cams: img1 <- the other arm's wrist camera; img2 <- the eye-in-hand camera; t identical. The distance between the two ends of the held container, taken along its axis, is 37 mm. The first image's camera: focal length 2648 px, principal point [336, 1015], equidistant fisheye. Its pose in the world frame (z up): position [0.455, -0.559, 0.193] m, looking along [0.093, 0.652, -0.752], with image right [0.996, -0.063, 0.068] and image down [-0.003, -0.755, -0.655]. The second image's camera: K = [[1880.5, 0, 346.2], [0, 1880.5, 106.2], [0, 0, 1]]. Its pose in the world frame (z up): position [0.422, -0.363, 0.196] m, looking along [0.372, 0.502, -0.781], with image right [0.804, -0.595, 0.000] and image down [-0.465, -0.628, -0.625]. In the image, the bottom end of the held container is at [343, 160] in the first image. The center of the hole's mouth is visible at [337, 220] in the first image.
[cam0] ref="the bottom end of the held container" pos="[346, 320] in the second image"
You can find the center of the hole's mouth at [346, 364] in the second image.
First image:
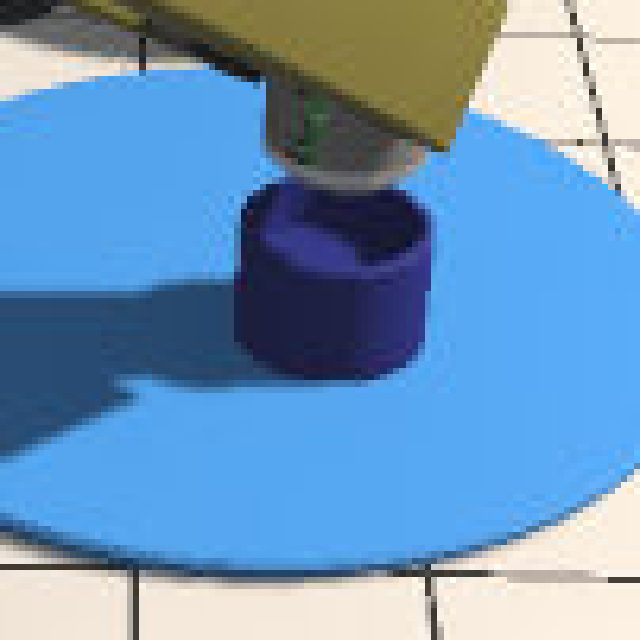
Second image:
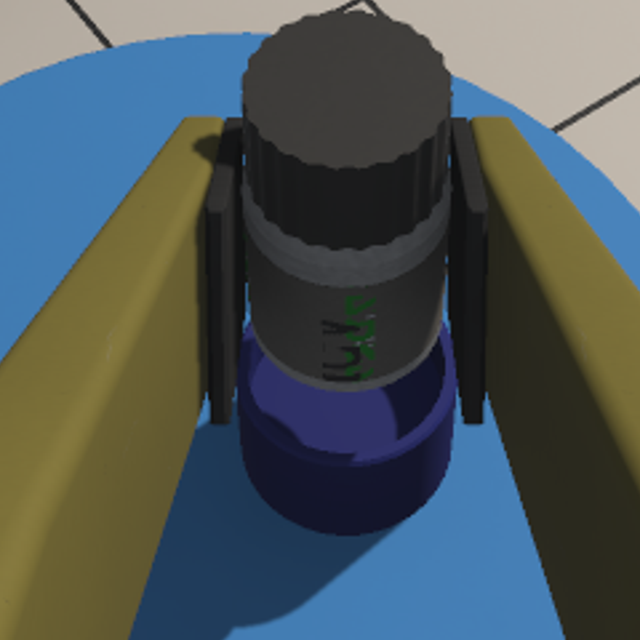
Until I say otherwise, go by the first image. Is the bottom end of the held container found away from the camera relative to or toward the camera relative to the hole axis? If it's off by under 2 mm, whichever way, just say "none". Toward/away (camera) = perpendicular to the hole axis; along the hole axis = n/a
none
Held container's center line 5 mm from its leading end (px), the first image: [347, 125]
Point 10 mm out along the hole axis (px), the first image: [343, 151]
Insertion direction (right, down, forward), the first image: [-0.07, 0.66, 0.75]
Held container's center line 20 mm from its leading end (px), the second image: [346, 203]
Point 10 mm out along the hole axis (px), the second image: [346, 314]
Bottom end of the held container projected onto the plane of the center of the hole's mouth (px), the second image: [346, 362]
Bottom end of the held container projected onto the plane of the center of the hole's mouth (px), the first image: [338, 219]
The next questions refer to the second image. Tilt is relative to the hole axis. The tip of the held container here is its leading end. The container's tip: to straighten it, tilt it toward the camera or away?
Away, by 2°.
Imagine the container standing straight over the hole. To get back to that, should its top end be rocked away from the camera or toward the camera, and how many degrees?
Toward the camera, 2 degrees.
